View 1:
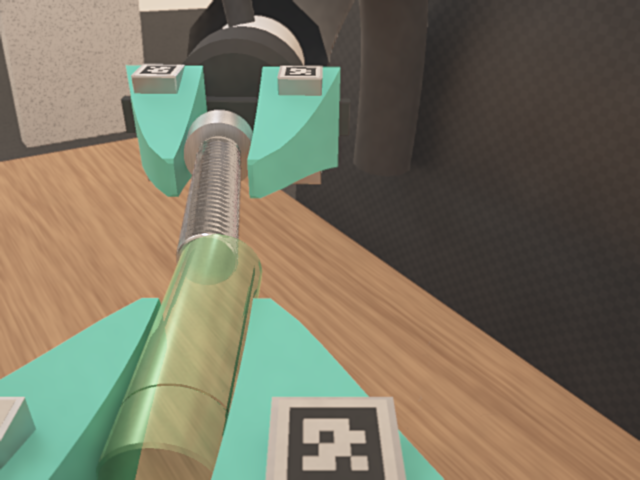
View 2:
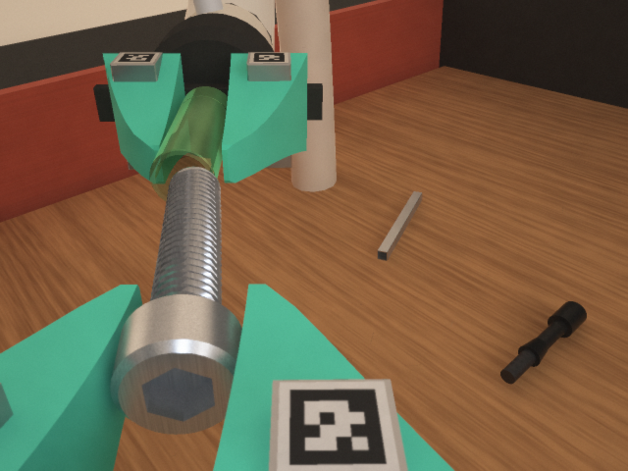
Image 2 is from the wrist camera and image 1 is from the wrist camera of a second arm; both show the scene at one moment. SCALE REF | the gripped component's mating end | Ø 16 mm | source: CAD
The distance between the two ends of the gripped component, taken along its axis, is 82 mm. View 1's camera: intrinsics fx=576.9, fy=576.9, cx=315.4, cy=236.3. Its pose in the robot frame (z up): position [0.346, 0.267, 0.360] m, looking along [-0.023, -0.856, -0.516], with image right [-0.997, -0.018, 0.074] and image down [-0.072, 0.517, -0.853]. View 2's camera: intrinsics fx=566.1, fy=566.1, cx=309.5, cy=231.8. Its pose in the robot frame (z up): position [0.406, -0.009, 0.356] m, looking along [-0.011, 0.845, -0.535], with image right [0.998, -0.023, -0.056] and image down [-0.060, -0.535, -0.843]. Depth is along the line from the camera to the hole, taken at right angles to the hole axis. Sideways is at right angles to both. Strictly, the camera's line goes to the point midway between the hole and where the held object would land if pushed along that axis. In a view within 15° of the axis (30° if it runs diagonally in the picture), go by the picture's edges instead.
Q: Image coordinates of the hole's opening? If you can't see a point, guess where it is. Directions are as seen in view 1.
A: (221, 269)
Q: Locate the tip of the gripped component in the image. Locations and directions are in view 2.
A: (194, 188)
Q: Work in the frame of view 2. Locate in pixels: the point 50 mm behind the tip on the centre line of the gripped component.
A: (187, 289)
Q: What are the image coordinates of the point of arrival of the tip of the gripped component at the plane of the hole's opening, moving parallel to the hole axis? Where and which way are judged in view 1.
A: (203, 271)
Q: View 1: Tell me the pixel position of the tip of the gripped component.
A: (206, 261)
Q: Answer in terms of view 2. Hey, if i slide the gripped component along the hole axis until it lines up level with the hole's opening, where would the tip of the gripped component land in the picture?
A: (197, 182)
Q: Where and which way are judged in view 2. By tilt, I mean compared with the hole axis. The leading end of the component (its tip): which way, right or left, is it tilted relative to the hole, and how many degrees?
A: Left, 6°
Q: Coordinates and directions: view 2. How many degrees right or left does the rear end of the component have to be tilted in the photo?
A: 6° left.
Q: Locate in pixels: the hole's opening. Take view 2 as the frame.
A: (182, 179)
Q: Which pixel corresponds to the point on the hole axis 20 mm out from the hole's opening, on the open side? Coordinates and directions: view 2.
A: (170, 212)
